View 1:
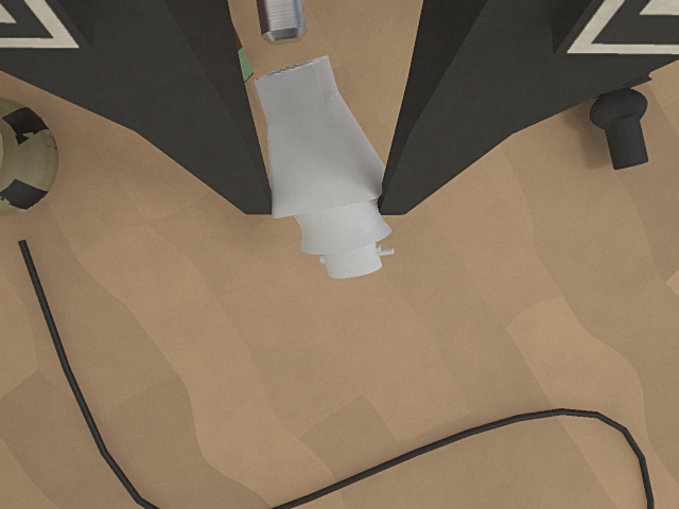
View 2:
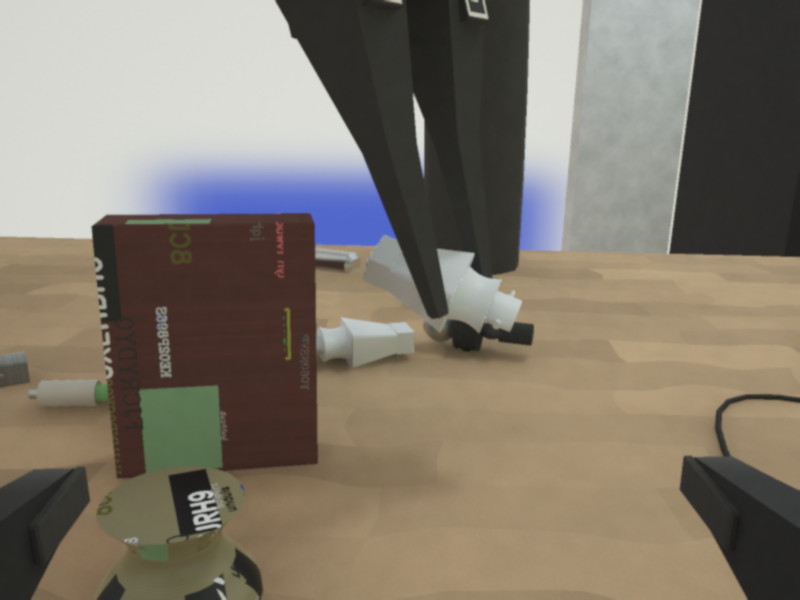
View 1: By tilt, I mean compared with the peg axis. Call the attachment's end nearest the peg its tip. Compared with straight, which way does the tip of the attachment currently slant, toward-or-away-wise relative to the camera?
Toward the camera

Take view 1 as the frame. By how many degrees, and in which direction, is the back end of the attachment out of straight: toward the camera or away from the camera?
18°, away from the camera

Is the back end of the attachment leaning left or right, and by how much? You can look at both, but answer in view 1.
Right, 9°

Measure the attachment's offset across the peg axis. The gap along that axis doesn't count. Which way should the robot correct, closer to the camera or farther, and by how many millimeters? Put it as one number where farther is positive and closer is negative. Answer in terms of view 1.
+3.2 mm

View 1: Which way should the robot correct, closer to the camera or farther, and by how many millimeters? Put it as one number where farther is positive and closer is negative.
+3.2 mm
